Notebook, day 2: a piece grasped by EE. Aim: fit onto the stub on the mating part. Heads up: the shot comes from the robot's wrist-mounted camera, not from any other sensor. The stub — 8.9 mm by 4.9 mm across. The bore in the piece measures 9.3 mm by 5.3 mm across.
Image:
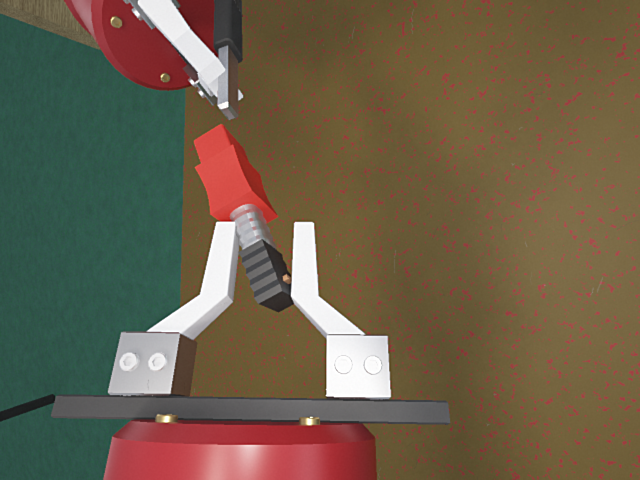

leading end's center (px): (219, 144)
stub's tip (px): (228, 113)
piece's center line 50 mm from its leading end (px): (259, 248)
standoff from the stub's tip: 14 mm
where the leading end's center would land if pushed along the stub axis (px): (219, 118)

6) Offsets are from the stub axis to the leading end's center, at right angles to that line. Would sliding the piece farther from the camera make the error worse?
Yes

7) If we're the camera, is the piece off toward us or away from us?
away from us

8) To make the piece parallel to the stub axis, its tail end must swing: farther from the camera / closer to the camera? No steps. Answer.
farther

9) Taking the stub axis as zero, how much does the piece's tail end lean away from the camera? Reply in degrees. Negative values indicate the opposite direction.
-7

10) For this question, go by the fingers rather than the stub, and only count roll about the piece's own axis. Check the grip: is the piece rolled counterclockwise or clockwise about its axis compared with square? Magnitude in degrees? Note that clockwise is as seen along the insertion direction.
counterclockwise, 19 degrees

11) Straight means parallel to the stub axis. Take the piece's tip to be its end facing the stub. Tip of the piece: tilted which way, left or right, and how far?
16° to the left

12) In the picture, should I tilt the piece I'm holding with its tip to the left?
No

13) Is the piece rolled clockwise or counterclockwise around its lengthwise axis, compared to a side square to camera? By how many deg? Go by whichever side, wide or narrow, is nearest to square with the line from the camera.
counterclockwise, 18 degrees
